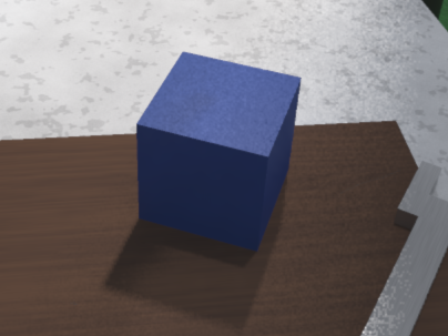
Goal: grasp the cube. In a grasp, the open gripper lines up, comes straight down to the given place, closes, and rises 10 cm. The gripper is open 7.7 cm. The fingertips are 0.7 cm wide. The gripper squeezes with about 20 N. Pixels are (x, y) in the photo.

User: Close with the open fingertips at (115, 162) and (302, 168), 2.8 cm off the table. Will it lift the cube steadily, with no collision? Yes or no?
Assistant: Yes
